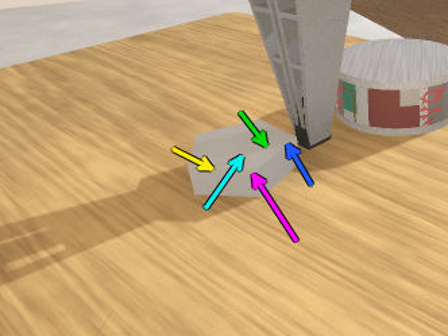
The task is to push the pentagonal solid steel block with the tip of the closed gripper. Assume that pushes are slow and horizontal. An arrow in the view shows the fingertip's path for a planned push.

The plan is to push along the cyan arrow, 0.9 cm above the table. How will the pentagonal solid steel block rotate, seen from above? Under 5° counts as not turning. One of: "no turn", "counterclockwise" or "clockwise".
no turn
